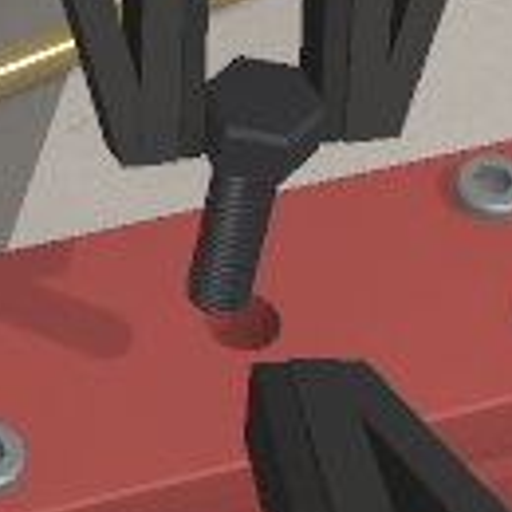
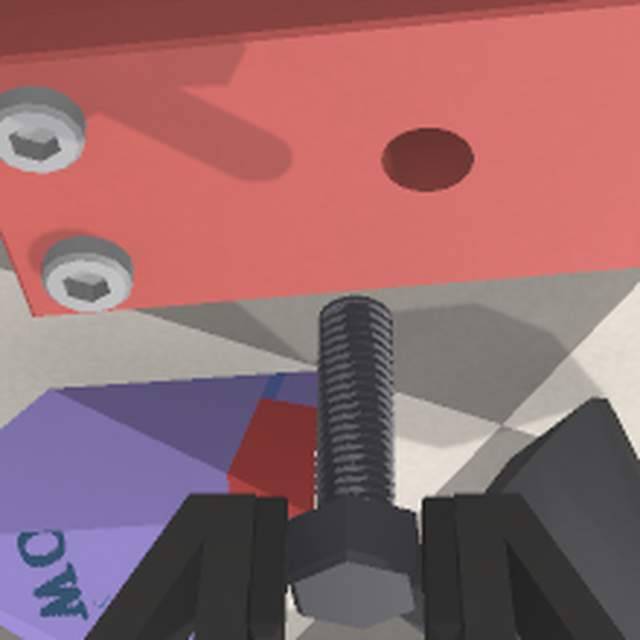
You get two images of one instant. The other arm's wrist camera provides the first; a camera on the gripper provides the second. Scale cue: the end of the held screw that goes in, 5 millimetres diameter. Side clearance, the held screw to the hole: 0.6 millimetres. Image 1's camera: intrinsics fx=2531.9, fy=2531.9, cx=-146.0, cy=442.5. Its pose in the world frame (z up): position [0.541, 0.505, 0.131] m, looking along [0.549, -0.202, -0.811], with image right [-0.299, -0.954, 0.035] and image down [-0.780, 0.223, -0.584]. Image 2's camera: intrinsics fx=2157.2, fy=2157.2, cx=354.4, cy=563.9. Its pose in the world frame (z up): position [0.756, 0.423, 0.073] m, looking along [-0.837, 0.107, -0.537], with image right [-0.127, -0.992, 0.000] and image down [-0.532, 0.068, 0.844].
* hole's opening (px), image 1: [242, 320]
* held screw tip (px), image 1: [217, 292]
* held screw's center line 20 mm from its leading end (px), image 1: [261, 109]
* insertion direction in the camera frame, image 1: [-0.03, 0.58, 0.81]
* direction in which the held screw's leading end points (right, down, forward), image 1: [-0.03, 0.58, 0.81]
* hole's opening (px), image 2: [427, 160]
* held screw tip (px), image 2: [355, 317]
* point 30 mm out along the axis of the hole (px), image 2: [436, 540]
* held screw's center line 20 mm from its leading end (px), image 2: [355, 576]
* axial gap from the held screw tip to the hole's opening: 10 mm
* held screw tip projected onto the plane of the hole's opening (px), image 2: [355, 204]
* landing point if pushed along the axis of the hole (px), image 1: [198, 370]
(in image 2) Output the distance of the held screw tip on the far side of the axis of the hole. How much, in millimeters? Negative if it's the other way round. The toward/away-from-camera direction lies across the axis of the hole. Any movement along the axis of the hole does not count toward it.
4
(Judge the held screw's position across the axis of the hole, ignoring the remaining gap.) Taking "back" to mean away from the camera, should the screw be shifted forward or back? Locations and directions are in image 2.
forward
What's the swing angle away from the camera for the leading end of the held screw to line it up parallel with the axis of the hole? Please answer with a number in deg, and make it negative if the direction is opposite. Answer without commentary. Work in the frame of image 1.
0.0
